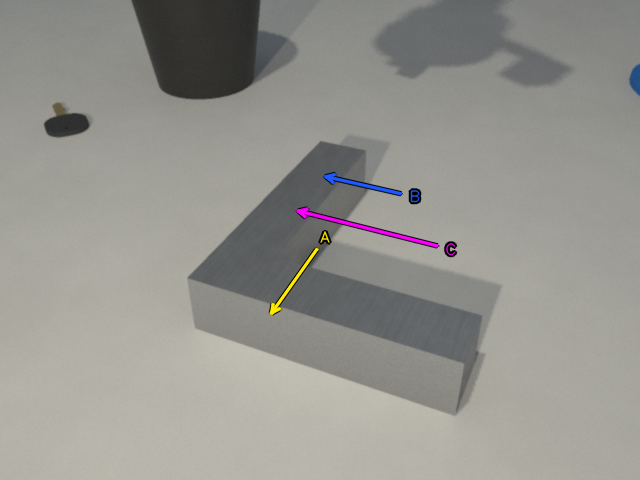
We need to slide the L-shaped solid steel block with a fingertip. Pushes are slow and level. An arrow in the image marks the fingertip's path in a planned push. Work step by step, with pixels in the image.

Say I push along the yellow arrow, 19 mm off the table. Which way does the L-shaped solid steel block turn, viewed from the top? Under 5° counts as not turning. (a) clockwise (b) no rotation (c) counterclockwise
Center of mass: [314, 266]
Path: [316, 249] to [271, 312]
The line of the push goes through the center of mass.
That leaves almost no lever to turn it.
Answer: b
